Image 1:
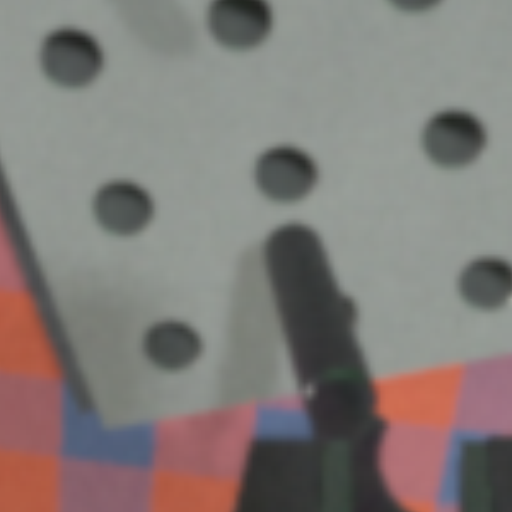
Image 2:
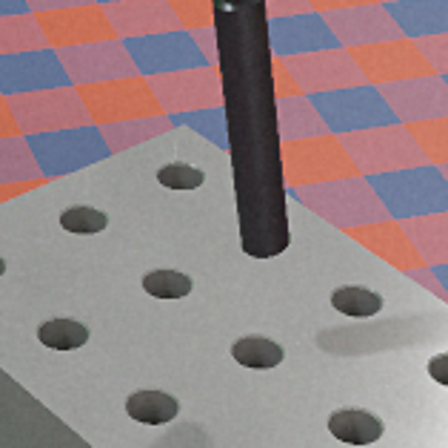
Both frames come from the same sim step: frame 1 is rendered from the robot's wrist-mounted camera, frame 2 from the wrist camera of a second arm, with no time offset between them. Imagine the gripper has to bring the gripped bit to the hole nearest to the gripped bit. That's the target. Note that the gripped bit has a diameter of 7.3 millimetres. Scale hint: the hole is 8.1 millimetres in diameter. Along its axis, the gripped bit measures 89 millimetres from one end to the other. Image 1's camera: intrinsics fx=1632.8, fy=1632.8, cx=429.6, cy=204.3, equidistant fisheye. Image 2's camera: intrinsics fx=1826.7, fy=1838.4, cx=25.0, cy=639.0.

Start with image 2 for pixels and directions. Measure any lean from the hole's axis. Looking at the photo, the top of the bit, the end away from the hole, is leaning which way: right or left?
left
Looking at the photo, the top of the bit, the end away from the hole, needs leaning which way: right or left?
right
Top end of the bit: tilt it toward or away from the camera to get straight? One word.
toward
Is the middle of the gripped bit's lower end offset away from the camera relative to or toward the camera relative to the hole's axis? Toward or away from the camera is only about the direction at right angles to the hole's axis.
Away
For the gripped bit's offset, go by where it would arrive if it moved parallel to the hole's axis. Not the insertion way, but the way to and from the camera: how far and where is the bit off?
1.7 mm too far from the camera
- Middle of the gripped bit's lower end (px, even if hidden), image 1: (292, 249)
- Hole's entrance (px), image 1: (285, 175)
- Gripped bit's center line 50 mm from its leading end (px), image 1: (358, 454)
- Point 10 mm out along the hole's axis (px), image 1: (280, 213)
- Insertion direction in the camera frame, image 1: [-0.02, -0.48, 0.88]
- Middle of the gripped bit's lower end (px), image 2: (266, 247)
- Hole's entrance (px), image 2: (257, 351)
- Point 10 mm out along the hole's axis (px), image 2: (265, 300)
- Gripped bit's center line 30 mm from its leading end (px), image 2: (245, 62)
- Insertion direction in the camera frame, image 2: [-0.02, 0.67, 0.74]
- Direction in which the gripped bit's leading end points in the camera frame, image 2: [0.18, 0.73, 0.66]
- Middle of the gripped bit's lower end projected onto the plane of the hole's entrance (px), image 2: (252, 343)
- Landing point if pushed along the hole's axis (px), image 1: (300, 176)
